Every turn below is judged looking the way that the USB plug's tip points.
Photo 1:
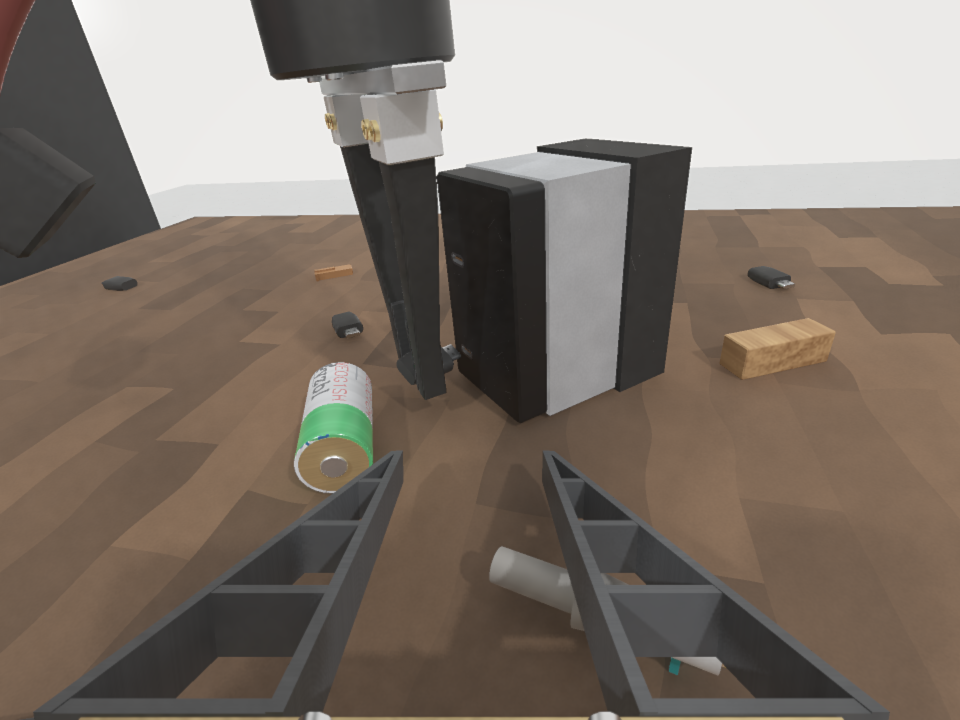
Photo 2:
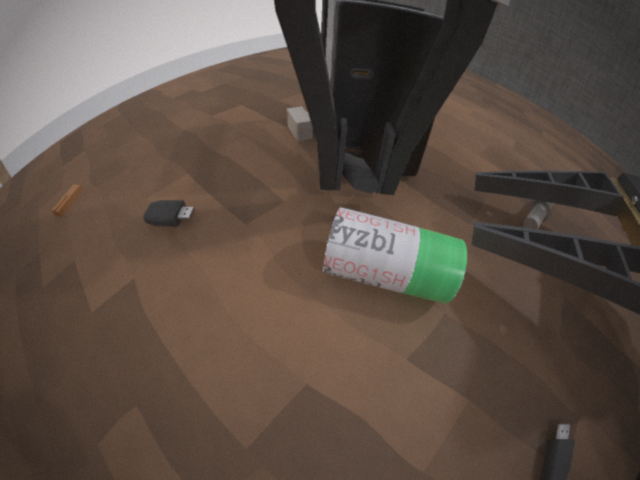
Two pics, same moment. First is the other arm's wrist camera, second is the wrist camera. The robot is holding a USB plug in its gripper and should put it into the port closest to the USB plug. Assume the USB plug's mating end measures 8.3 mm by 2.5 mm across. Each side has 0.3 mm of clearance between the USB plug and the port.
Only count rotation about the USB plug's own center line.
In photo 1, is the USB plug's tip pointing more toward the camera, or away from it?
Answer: away

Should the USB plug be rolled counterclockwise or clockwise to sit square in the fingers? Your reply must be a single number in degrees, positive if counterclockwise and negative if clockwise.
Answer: 23

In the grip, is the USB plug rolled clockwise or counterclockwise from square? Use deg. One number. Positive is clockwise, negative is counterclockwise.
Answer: 23
